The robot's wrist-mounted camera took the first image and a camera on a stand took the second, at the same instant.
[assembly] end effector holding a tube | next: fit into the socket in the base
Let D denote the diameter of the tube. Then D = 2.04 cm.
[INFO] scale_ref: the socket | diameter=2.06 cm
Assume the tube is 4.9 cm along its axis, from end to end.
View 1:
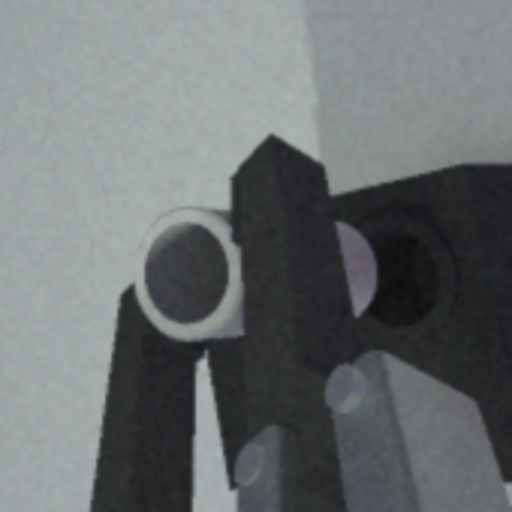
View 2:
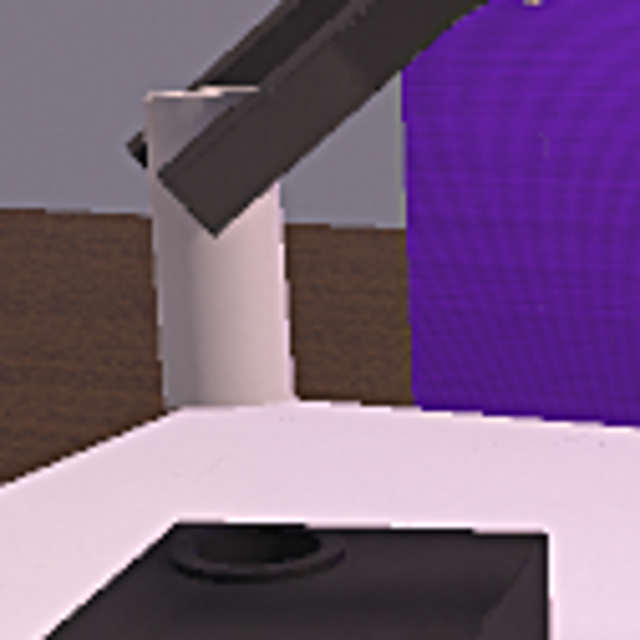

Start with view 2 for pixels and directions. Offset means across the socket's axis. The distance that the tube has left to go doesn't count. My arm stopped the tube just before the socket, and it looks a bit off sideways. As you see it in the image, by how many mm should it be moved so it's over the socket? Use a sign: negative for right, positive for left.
-3.4 mm
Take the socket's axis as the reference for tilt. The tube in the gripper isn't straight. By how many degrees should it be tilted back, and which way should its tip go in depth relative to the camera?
9°, tip away from the camera
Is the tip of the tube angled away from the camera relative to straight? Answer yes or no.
no
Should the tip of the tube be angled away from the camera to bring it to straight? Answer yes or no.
yes
